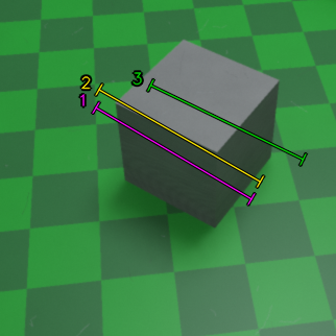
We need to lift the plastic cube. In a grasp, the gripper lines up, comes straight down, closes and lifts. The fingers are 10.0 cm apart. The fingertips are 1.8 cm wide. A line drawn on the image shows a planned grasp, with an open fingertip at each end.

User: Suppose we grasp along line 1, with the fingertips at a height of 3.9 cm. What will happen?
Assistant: It's held firmly, and lifts cleanly.
